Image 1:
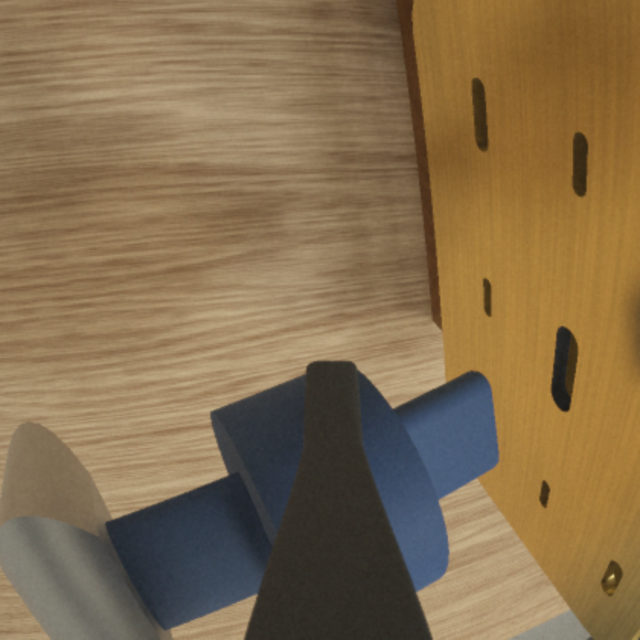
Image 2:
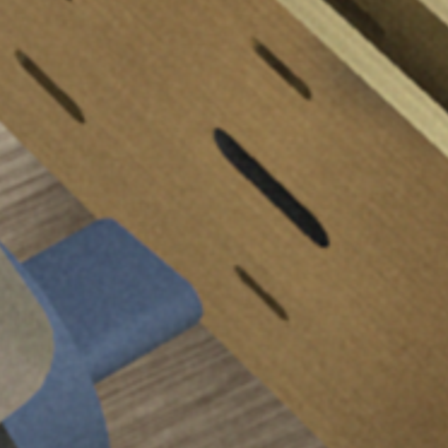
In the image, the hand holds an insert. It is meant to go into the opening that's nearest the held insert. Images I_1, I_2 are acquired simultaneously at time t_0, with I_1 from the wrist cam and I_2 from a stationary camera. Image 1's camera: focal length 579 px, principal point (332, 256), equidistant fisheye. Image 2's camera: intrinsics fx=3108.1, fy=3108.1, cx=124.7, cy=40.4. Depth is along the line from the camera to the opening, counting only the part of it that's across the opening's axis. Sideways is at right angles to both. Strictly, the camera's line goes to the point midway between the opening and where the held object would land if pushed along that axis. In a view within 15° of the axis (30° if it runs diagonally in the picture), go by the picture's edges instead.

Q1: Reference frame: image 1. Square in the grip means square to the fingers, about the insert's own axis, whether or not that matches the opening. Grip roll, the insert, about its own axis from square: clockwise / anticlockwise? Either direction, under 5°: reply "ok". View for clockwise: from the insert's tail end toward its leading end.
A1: Anticlockwise

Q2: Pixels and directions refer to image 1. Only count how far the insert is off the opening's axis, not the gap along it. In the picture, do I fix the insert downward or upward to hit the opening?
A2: Fix it upward in the picture.

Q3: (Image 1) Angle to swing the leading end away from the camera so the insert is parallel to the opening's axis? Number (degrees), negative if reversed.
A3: -9

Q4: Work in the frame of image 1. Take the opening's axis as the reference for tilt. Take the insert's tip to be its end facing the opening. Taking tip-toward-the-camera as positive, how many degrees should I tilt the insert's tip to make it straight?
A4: 9 degrees

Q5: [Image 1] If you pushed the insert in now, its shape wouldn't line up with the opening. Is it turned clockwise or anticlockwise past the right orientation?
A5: It's turned anticlockwise past it.

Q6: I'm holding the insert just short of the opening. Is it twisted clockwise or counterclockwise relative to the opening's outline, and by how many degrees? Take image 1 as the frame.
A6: Counterclockwise, 17 degrees.

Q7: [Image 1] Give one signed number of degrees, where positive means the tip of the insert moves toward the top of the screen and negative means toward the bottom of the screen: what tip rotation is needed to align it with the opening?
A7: -4

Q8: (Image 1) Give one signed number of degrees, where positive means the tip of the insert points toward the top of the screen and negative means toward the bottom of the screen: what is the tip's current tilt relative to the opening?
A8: 4
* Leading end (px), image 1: (485, 419)
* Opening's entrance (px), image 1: (563, 371)
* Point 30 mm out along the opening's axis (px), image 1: (446, 427)
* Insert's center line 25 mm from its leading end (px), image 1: (381, 474)
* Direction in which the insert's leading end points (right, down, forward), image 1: [0.88, -0.30, 0.37]
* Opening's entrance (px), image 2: (270, 187)
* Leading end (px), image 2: (153, 267)
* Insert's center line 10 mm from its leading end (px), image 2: (96, 300)
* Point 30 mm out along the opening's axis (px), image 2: (113, 311)
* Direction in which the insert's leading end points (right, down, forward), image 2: [0.79, -0.42, 0.44]
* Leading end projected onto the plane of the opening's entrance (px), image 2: (269, 176)
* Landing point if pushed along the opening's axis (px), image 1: (571, 377)

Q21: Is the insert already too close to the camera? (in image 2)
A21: Yes

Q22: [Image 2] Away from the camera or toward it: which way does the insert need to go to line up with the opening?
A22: away
